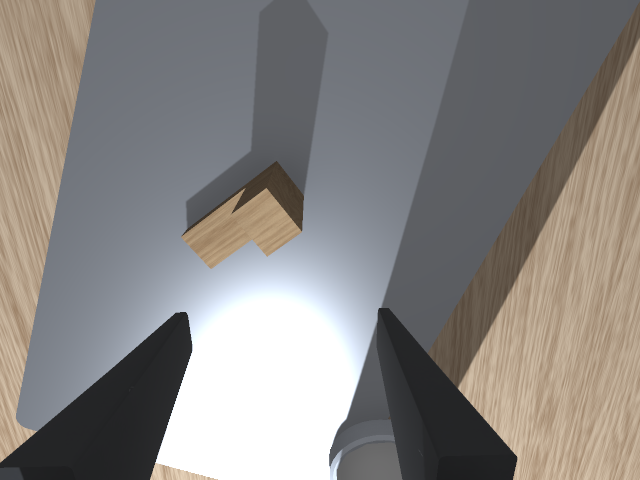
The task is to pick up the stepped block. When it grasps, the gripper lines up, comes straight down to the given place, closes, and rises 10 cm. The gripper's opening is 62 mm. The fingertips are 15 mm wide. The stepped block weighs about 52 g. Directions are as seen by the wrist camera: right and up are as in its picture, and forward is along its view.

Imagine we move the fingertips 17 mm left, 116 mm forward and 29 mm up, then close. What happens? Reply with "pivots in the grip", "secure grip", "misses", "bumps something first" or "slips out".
slips out

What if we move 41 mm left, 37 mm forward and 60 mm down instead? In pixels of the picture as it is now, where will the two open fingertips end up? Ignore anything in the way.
(119, 454) and (267, 451)

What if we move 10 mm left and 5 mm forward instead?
(165, 327) and (346, 323)

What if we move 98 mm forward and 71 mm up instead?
(243, 168) and (353, 166)

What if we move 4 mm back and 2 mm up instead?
(186, 327) and (378, 323)

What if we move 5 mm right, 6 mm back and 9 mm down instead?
(199, 362) and (394, 357)

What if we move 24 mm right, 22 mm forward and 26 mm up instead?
(271, 251) and (432, 248)

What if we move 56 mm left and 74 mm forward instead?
(123, 299) and (246, 296)
